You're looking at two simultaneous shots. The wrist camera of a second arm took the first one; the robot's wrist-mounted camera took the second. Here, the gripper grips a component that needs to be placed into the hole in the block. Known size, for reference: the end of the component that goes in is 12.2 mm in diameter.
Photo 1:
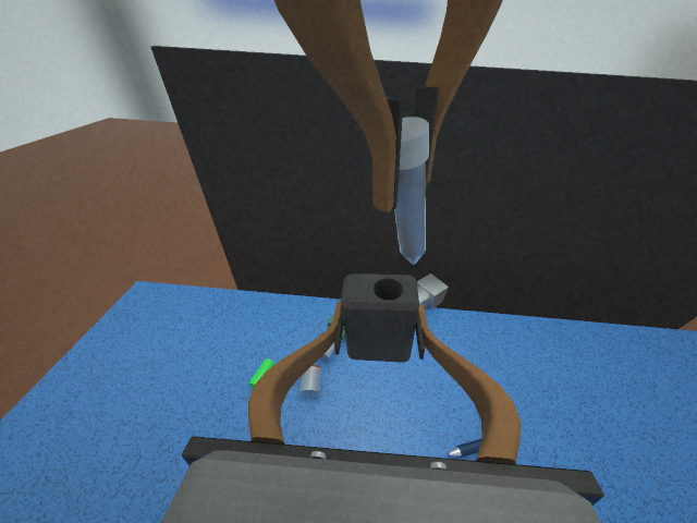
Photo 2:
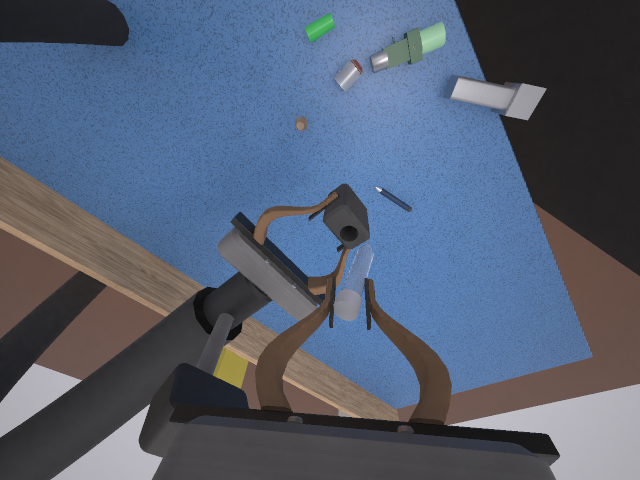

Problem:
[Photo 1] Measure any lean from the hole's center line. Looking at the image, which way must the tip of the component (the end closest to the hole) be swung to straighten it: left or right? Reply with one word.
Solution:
left
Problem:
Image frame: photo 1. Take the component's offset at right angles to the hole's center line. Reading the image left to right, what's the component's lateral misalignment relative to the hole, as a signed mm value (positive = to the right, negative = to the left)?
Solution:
+11.3 mm
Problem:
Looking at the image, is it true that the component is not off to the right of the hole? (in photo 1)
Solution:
No
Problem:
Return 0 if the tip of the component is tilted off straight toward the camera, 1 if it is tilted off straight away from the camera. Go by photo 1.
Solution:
1
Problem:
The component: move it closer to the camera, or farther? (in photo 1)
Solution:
Closer
